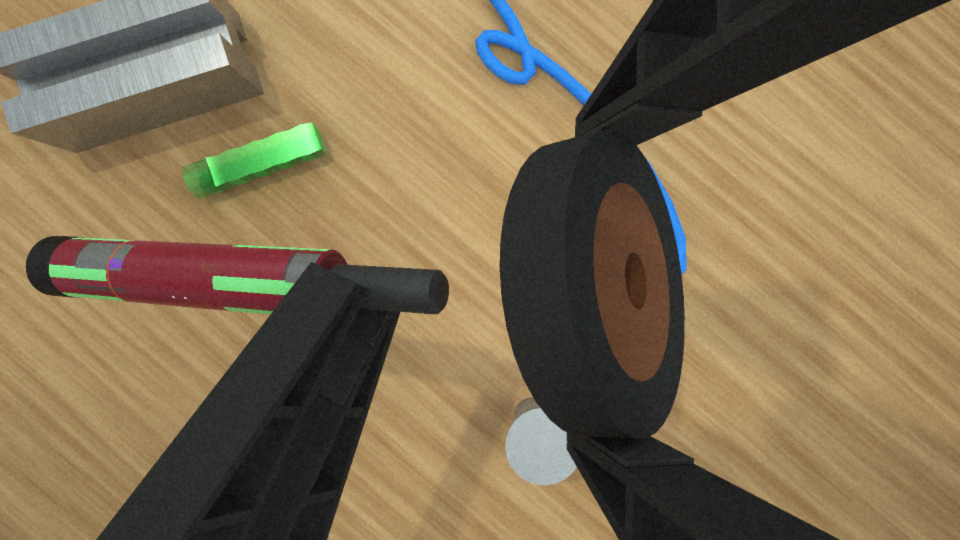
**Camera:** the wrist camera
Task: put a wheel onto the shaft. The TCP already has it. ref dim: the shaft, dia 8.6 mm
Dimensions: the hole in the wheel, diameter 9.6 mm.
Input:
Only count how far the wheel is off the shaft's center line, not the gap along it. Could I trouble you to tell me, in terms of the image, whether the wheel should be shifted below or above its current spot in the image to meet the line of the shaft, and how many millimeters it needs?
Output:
Below, 2.6 mm

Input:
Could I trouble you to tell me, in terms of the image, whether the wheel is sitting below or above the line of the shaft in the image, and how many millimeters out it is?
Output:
Above, 2.6 mm

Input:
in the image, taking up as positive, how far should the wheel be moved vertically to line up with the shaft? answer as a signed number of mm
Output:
-2.6 mm

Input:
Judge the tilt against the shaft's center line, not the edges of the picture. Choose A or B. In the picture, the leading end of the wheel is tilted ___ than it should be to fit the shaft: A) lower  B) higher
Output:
A

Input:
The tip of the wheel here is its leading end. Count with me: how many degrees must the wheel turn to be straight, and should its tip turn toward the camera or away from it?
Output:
16 degrees, toward the camera.

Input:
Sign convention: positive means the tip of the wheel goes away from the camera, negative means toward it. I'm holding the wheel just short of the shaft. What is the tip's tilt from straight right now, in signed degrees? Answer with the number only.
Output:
16
